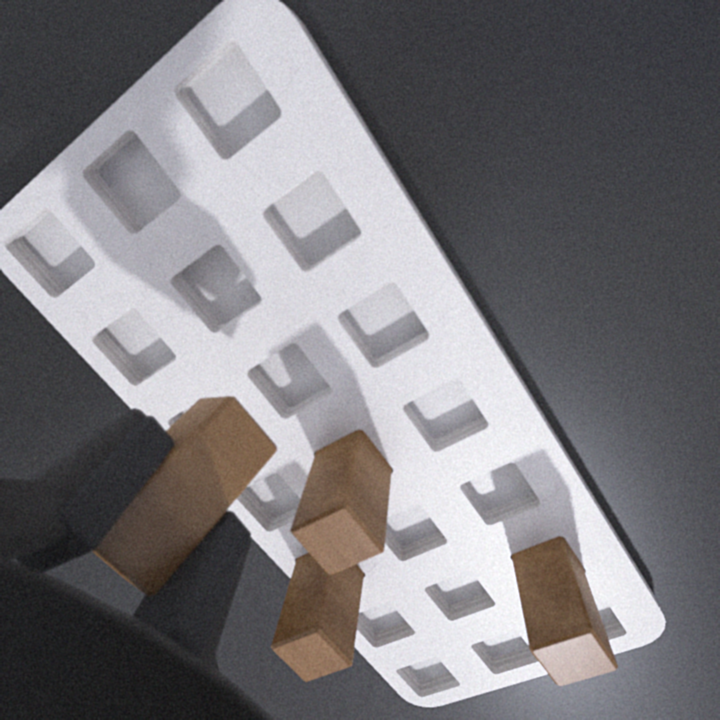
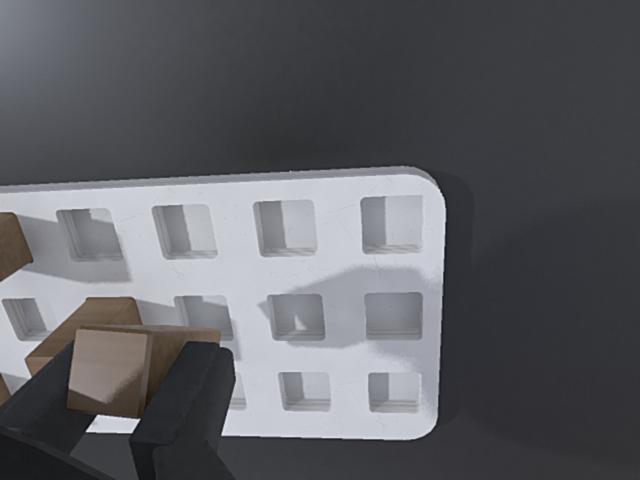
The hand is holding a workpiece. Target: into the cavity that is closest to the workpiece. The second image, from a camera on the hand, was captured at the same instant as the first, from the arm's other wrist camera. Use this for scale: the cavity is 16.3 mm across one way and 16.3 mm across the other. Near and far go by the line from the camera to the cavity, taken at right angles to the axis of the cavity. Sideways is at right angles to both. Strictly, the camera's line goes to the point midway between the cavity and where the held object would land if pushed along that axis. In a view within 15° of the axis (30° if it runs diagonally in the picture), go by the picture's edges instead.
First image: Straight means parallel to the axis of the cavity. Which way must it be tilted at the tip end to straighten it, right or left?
left
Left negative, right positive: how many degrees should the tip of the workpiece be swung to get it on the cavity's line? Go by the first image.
-13°
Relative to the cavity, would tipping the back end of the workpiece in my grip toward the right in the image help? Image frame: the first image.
Yes
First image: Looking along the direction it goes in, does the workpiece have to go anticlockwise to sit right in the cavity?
Yes
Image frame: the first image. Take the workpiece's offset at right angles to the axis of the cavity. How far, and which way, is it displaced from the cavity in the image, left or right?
5 mm left
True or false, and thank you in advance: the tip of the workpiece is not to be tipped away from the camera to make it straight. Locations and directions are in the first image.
False
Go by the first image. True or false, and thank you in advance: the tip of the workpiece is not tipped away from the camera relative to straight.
True
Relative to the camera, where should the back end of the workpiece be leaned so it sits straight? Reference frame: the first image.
Toward the camera
